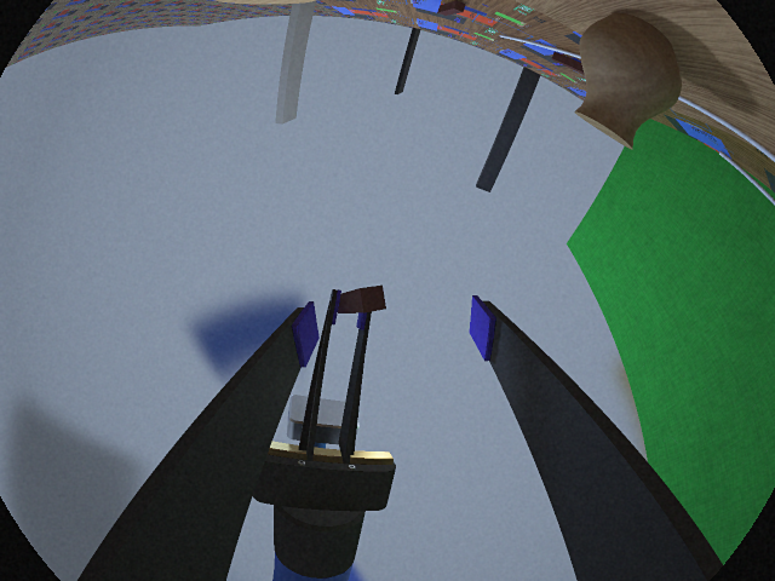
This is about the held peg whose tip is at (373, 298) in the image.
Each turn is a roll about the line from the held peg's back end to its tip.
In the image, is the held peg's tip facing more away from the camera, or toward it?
Toward
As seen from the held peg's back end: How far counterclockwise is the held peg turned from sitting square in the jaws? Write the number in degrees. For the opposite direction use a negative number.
-20
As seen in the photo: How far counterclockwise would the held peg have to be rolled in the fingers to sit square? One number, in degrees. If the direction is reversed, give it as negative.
-20
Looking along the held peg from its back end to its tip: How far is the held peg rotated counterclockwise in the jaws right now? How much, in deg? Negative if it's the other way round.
-20
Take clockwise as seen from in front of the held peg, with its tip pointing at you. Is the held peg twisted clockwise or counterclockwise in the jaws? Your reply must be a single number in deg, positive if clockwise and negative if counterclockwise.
-20
